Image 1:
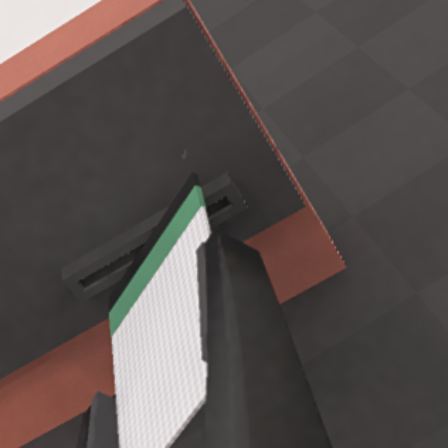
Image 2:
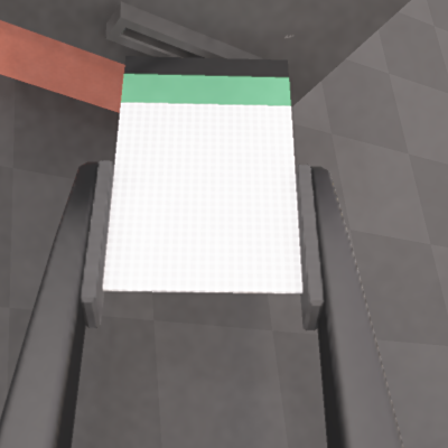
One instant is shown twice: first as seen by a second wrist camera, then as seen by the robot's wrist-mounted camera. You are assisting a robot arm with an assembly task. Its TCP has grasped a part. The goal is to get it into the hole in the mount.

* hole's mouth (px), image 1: (154, 244)
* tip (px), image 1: (151, 238)
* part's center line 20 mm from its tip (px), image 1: (162, 315)
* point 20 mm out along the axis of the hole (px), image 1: (175, 322)
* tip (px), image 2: (207, 60)
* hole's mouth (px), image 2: (199, 61)
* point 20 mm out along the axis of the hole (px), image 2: (199, 160)
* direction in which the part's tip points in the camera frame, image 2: [0.00, -0.84, 0.55]
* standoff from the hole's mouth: 1 mm
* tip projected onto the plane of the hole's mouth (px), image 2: (207, 55)
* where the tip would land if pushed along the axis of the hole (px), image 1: (150, 235)
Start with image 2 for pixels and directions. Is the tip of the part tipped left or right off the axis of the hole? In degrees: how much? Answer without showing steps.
right, 1 deg
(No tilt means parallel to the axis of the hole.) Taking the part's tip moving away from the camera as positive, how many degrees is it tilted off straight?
4°
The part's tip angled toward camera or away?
away
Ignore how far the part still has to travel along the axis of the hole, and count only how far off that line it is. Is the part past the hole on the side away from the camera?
No
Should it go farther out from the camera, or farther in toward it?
Farther out from the camera, 1 mm.
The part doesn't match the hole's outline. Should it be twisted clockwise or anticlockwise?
clockwise
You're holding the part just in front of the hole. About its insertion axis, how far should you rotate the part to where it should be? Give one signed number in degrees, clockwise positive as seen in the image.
+29°
